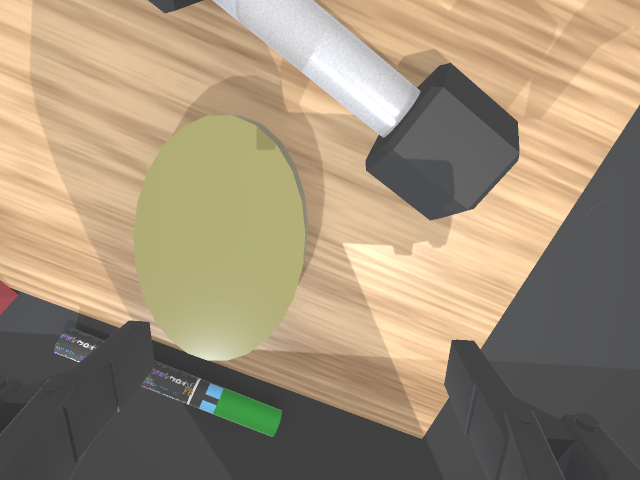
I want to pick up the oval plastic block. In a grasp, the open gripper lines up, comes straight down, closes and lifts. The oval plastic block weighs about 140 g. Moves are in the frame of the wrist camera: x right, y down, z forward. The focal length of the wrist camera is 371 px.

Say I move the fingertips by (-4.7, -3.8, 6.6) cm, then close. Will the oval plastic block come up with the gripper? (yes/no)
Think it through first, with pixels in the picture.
Open fingertips: (121, 239) and (316, 249)
Their height above the table: 1.0 cm
Way in: clear.
The fingers overlap it by 0.6 cm from their tips.
Width at the pads: 8.9 cm
Once gripped, the pads press on it head-on.
Weight: about 140 g
Center of mass: (222, 246), 0.2 cm horizontally from the middle of where it's gripped
The pads can hold that.
Answer: yes
